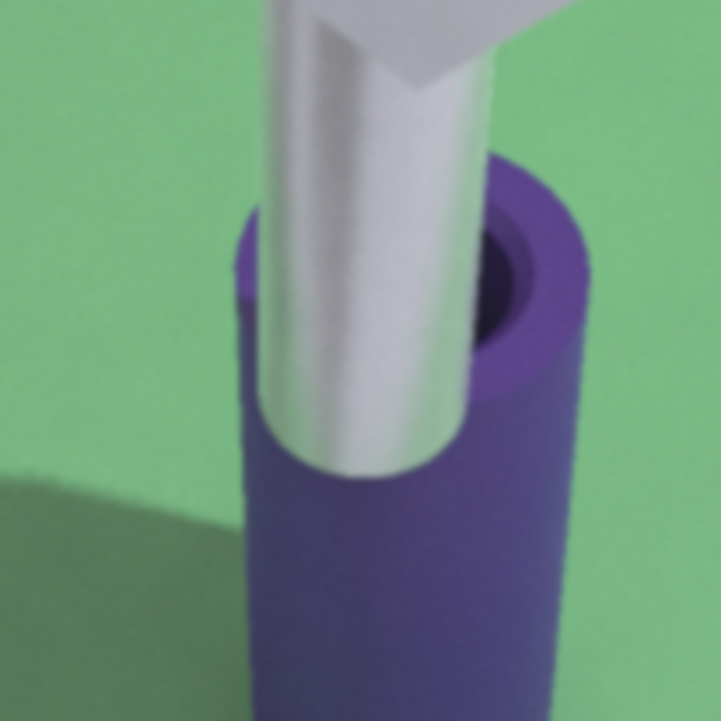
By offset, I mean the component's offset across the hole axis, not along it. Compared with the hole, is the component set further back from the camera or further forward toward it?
Further forward
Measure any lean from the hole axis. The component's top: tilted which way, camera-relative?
Toward the camera.
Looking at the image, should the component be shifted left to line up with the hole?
No
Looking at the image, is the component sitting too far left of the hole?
Yes
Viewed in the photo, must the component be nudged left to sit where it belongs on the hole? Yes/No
No
